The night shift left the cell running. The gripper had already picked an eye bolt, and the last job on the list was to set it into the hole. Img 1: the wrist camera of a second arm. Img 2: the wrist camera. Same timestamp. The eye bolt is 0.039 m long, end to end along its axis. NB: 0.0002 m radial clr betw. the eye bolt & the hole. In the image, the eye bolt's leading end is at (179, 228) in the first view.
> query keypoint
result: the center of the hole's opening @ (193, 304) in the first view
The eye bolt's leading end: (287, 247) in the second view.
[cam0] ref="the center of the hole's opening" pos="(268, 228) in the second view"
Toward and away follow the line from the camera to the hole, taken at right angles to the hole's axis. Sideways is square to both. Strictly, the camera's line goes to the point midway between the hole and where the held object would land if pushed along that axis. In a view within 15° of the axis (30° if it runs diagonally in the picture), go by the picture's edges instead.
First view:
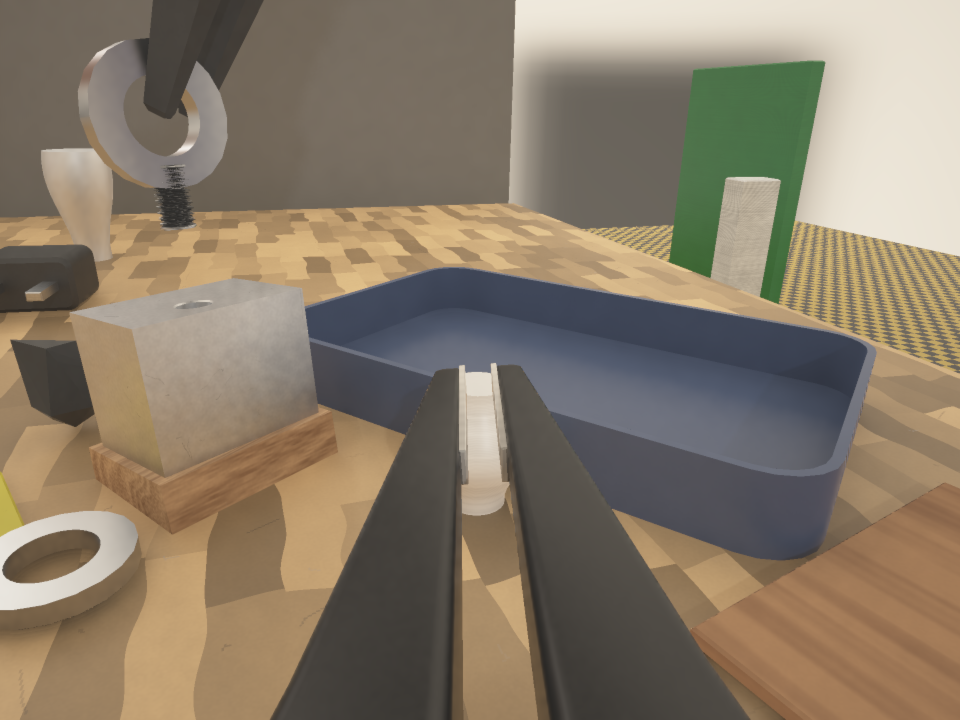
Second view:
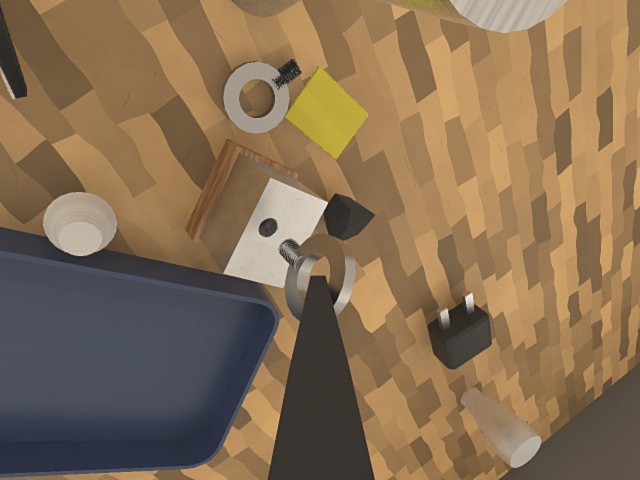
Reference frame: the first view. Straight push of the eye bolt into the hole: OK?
Yes. It's lined up and straight, so guide it straight in.
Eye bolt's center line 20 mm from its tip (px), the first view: (161, 136)
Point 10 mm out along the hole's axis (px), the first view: (185, 262)
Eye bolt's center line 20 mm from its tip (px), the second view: (312, 272)
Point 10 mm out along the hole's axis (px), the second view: (278, 238)
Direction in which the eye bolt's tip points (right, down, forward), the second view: [-0.49, -0.44, 0.76]
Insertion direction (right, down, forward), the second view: [-0.49, -0.44, 0.76]
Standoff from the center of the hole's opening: 18 mm
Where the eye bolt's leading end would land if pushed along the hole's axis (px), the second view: (268, 228)
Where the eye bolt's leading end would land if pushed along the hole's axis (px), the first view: (193, 304)
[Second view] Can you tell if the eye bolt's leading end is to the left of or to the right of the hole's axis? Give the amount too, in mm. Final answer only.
0 mm
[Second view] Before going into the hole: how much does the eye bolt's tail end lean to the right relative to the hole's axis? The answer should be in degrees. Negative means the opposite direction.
0
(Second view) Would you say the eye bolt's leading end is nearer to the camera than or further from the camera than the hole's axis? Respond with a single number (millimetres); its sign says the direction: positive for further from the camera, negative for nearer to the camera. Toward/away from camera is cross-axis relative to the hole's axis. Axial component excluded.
0
